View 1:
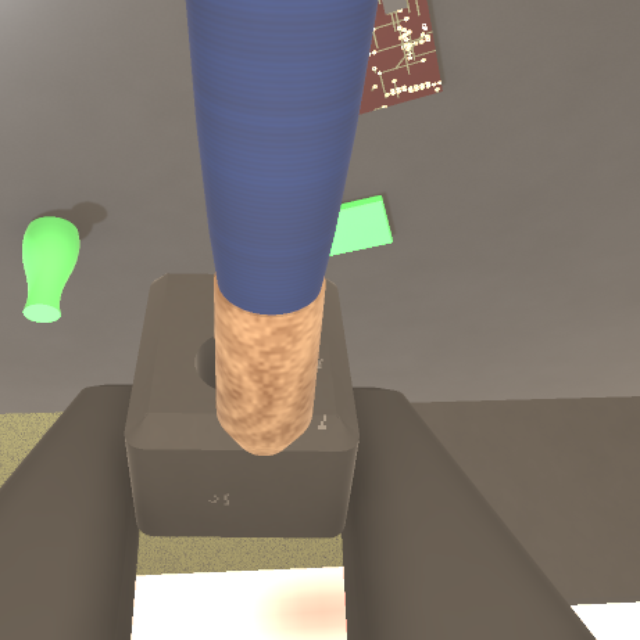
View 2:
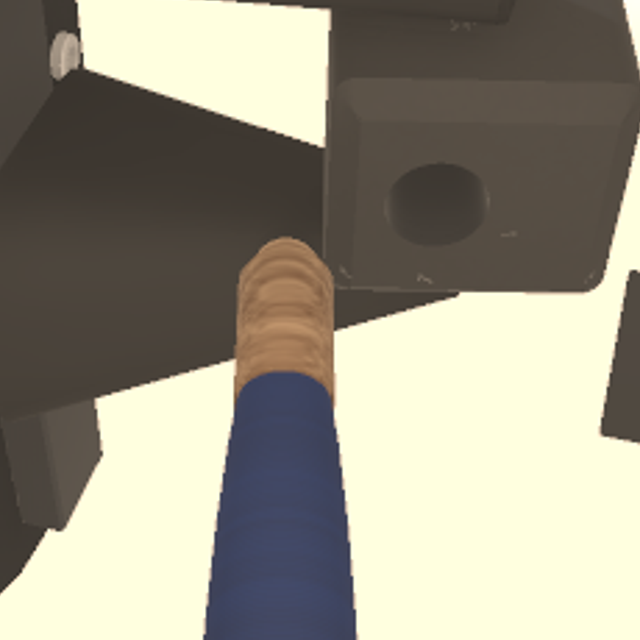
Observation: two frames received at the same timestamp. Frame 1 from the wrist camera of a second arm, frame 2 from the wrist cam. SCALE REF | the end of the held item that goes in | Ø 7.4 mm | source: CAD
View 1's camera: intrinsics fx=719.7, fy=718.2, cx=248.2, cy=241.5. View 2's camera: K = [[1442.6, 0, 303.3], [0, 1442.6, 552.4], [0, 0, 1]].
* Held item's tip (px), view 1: (263, 432)
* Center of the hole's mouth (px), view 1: (238, 360)
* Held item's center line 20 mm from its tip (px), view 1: (271, 227)
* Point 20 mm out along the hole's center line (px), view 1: (239, 184)
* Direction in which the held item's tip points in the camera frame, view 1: [-0.01, 0.80, 0.59]
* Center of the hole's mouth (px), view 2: (436, 206)
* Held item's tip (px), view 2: (286, 259)
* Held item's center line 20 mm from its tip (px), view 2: (283, 448)
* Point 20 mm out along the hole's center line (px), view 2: (451, 386)
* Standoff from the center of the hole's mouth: 4.3 mm
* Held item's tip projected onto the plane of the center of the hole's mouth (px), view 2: (286, 224)
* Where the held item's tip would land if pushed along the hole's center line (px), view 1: (262, 466)

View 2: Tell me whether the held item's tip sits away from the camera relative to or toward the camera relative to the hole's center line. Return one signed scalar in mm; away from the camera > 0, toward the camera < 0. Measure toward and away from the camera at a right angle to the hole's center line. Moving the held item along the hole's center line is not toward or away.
1.2

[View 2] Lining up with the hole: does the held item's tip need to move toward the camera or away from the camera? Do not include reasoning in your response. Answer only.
Toward

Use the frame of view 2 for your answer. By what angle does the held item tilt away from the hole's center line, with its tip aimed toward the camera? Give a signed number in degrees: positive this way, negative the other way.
0
